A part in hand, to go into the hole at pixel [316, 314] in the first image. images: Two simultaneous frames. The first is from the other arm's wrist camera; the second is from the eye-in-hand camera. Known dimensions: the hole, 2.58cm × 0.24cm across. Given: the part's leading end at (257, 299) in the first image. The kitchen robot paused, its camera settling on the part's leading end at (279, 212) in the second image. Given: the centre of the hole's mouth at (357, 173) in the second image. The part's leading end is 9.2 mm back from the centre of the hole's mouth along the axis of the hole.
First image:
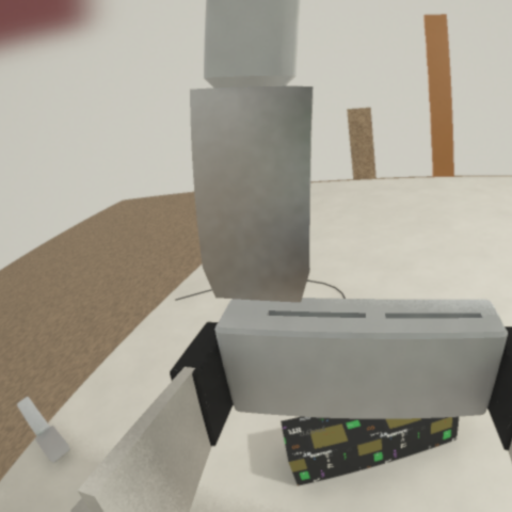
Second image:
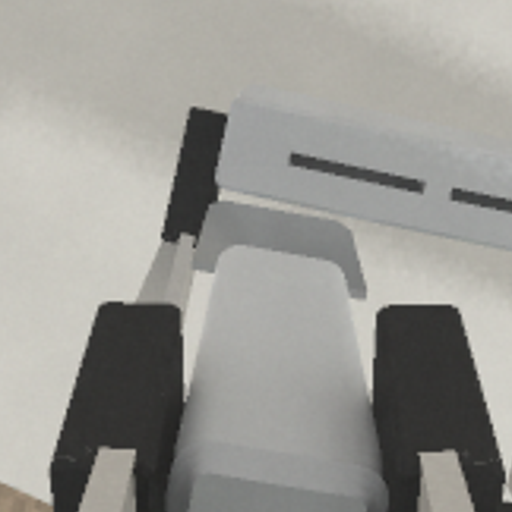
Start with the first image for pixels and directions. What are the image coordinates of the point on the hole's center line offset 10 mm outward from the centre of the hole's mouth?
(314, 280)

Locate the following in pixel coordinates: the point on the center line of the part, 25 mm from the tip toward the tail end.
(251, 195)

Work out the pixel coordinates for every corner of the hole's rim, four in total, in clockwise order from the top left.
(268, 310), (365, 312), (366, 318), (266, 315)

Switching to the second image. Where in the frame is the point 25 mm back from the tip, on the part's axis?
(279, 244)

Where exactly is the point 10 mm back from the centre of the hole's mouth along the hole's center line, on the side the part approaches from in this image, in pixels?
(358, 182)

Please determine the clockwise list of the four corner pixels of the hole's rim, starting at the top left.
(290, 152), (426, 181), (423, 194), (288, 164)

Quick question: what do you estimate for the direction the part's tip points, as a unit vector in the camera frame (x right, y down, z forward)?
[0.01, -0.08, 1.00]

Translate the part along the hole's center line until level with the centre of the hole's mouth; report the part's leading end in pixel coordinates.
(281, 202)

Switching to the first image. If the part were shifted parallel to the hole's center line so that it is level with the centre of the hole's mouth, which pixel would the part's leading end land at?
(262, 331)

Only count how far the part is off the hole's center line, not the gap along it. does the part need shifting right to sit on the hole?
yes

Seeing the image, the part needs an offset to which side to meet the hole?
The right

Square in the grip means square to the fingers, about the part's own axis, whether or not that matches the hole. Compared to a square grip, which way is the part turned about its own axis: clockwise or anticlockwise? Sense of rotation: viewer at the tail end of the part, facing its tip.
clockwise

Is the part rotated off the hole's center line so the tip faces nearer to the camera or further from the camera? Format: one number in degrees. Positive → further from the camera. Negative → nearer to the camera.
+1

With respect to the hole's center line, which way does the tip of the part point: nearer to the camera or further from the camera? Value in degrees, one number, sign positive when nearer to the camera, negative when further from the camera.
-1

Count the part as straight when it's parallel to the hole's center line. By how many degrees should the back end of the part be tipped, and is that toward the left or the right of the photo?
2°, toward the left.

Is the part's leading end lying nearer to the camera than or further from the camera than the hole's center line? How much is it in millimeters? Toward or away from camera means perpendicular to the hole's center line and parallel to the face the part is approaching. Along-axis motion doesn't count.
6 mm nearer

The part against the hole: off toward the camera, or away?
toward the camera
